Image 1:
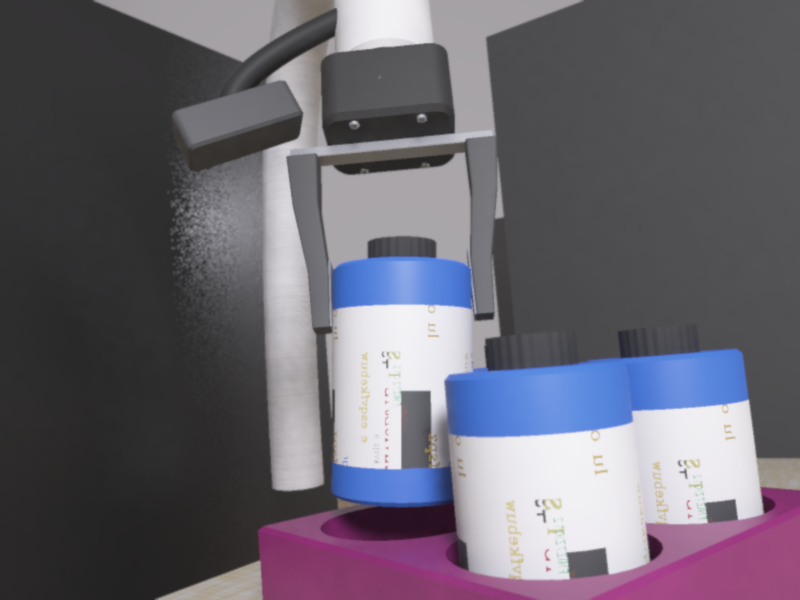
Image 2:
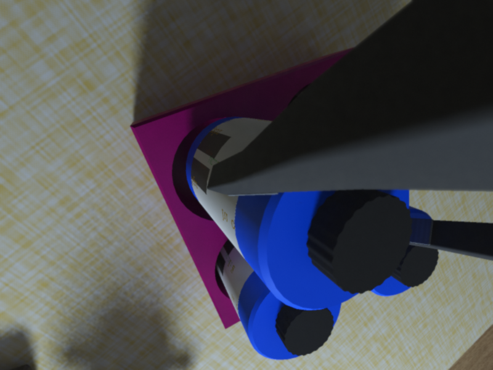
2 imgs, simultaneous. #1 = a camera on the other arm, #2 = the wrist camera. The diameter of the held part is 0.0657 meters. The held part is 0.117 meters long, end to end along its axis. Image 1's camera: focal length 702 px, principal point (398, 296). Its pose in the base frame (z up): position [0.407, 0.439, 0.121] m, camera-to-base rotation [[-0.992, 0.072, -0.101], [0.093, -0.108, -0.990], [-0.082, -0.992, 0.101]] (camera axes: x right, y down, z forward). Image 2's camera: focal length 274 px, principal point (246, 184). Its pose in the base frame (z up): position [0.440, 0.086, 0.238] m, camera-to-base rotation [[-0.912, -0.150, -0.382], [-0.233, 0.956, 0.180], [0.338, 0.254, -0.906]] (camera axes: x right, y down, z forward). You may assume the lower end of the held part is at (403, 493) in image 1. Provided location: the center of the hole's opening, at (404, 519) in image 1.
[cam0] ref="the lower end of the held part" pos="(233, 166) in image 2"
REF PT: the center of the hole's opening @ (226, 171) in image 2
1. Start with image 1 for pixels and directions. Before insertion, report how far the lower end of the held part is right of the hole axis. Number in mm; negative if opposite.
0.4

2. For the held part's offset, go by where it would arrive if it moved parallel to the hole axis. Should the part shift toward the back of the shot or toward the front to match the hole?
Toward the front

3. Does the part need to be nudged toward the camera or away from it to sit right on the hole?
Toward it

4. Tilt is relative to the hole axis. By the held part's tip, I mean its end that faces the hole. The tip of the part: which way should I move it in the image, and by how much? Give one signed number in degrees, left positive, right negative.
-4°
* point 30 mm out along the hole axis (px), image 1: (398, 451)
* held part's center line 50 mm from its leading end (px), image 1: (402, 384)
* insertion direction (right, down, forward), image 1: [0.08, 0.99, -0.10]
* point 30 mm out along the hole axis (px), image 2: (239, 182)
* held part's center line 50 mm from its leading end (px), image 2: (269, 186)
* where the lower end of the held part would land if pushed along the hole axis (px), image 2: (229, 163)
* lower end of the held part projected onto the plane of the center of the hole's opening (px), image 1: (405, 516)

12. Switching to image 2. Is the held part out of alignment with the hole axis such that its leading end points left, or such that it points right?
left

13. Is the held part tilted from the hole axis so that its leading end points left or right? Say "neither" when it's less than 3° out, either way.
left

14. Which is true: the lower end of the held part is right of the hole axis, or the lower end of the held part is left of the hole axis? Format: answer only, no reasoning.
right
